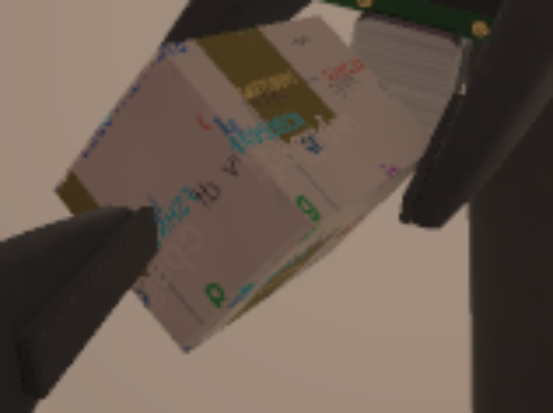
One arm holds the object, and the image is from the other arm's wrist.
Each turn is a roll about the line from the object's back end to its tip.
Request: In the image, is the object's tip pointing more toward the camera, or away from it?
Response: toward
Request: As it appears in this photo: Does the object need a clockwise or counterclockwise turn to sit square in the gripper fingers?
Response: counterclockwise
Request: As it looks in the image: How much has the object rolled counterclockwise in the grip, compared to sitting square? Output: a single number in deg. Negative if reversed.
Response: -30.7
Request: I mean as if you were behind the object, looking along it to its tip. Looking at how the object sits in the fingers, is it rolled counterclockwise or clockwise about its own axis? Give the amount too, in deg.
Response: counterclockwise, 30.7°
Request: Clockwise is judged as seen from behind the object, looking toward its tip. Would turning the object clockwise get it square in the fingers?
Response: yes
